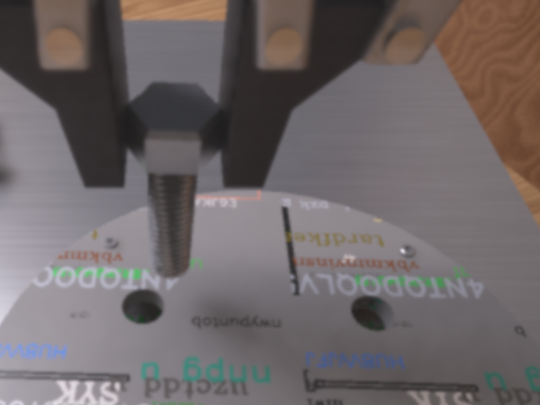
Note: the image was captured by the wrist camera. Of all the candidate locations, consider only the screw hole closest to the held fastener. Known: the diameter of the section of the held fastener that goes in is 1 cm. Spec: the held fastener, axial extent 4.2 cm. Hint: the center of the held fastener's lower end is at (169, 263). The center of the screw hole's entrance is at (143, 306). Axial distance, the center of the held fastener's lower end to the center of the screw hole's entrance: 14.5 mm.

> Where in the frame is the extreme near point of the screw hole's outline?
(143, 324)
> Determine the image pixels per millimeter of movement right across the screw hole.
3.7
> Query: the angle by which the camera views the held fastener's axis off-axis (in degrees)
39
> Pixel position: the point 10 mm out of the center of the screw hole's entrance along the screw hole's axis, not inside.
(141, 283)
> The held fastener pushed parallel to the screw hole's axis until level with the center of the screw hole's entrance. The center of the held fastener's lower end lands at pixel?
(169, 298)
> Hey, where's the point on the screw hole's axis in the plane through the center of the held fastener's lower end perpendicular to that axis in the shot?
(140, 272)
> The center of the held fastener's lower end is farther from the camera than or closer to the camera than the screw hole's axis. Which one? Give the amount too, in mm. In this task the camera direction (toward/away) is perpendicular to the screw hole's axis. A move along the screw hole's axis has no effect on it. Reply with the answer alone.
2.3 mm farther
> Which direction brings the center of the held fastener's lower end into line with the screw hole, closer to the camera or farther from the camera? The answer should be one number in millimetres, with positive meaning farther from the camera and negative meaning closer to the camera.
-2.3
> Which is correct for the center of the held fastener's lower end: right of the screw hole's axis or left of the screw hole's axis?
right
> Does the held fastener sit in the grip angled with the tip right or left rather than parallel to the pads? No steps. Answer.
left
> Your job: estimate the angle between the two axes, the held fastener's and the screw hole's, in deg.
1
